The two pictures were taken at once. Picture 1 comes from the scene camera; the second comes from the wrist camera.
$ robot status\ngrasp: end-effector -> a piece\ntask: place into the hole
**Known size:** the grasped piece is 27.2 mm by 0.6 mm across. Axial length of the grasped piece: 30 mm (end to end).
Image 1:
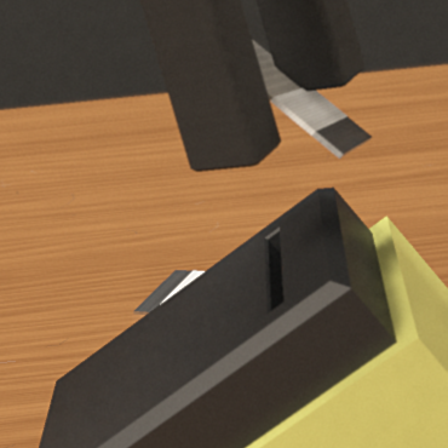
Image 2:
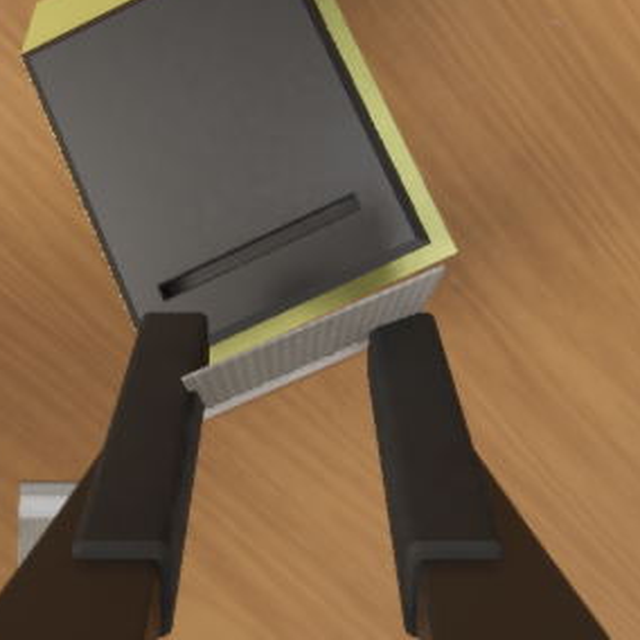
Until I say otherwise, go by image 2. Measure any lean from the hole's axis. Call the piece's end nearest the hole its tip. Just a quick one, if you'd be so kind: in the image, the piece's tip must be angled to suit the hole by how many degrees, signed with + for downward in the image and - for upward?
-17°
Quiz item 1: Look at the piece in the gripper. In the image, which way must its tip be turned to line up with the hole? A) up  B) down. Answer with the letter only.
A
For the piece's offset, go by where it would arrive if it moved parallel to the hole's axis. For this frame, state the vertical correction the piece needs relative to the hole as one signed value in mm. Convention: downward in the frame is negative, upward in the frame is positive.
+15.4 mm
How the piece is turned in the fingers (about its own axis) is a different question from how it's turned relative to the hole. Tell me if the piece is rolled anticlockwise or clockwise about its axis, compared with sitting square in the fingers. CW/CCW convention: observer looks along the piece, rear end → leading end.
Anticlockwise
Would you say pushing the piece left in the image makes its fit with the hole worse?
No
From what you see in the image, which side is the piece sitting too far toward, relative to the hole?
The right
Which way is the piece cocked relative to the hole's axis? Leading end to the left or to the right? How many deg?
Left, 8 degrees
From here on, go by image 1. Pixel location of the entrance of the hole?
[273, 267]
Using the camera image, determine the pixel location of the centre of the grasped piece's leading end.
[357, 147]
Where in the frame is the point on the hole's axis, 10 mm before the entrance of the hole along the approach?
[221, 205]
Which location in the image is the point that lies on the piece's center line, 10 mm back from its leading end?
[291, 93]
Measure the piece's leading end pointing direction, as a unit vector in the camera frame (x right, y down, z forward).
[0.72, 0.64, -0.28]
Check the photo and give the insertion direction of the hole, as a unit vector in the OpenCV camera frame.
[0.65, 0.76, 0.02]
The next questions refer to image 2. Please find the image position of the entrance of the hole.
[258, 247]
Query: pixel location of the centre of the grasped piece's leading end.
[309, 375]
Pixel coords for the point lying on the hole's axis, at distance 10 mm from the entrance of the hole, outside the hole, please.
[244, 248]
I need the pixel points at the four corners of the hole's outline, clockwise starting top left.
[159, 286], [353, 194], [359, 207], [165, 299]
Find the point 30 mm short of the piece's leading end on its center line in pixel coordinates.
[316, 322]
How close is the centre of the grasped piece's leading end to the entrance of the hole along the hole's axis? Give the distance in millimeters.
5.8 mm
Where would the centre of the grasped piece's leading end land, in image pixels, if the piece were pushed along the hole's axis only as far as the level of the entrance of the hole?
[315, 368]
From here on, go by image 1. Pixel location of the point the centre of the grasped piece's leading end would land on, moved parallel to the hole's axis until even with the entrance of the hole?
[388, 184]
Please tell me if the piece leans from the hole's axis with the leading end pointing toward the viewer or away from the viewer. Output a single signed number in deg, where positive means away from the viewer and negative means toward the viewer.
-16
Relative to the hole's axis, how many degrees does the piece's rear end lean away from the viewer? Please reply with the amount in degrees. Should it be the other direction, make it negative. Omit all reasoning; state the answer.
16
